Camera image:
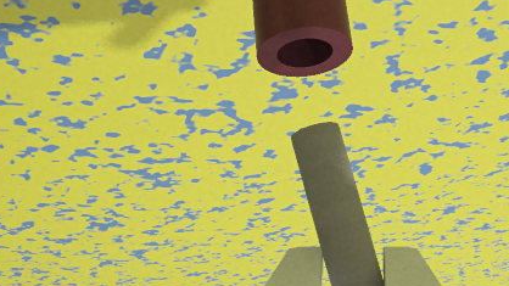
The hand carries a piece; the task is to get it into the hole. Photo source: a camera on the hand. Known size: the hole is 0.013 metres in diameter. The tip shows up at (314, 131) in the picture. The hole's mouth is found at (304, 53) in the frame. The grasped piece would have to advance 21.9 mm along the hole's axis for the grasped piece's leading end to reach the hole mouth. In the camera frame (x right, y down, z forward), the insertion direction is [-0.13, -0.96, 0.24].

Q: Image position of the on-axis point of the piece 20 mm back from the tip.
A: (339, 221)
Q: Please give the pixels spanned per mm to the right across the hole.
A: 4.3
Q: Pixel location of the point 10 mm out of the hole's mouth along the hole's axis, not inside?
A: (309, 91)
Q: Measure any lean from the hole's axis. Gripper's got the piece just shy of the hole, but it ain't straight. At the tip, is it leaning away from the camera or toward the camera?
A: Toward
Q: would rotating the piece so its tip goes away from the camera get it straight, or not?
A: yes
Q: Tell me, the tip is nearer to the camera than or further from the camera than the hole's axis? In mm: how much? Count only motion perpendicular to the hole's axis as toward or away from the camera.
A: nearer, 3.9 mm
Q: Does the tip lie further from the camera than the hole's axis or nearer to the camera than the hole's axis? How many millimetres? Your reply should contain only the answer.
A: nearer, 3.9 mm
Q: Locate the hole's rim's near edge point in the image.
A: (303, 38)
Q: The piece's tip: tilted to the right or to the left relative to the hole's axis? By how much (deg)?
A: left, 8°
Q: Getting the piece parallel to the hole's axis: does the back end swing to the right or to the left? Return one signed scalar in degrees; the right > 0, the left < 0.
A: -8
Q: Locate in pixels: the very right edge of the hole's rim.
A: (333, 50)
